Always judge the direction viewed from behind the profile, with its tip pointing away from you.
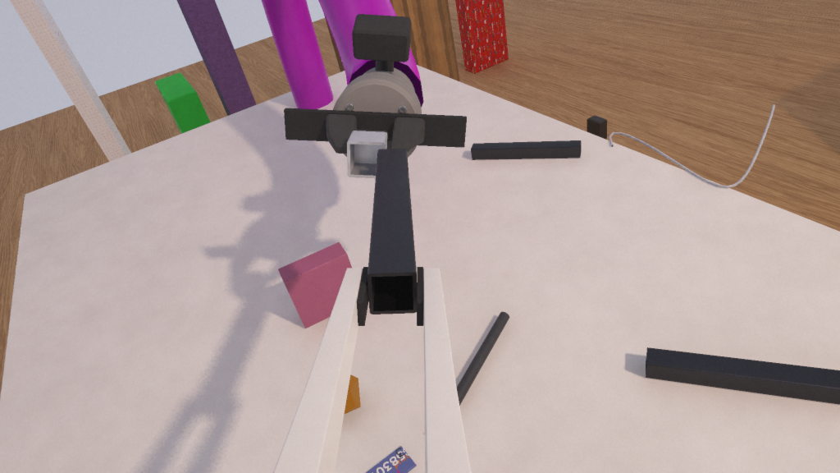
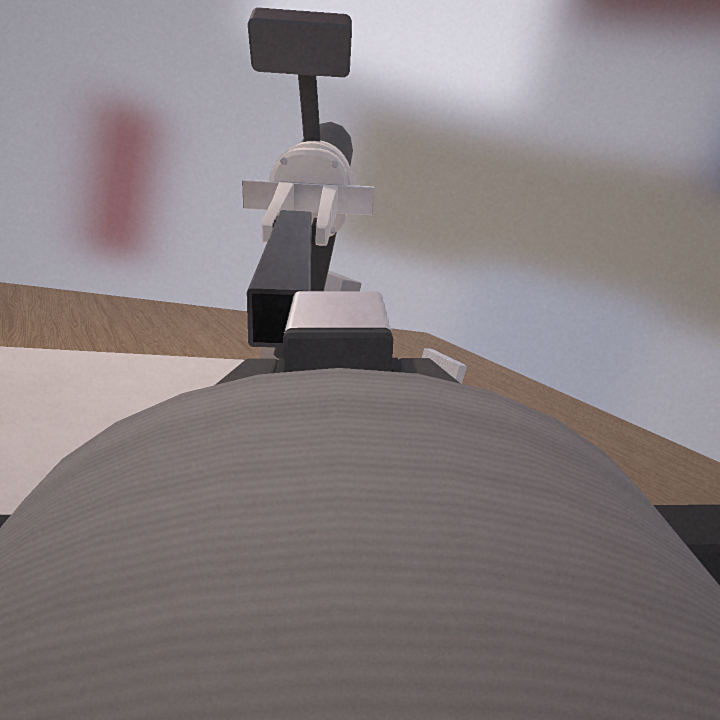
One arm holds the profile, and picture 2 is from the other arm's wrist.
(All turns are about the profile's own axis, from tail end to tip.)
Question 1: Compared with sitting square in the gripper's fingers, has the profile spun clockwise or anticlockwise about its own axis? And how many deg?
0°
